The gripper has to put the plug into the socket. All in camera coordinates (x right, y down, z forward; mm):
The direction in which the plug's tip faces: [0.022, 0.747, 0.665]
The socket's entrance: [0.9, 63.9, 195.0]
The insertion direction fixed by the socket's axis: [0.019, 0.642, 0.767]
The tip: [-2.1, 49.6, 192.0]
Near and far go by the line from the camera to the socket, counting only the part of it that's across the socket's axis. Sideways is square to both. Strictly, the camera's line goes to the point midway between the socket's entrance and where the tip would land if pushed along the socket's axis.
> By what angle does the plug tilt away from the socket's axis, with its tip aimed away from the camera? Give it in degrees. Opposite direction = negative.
-8.4
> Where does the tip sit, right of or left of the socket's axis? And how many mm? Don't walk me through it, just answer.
2 mm left
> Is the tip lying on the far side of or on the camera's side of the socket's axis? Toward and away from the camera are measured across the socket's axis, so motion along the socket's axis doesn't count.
Far side
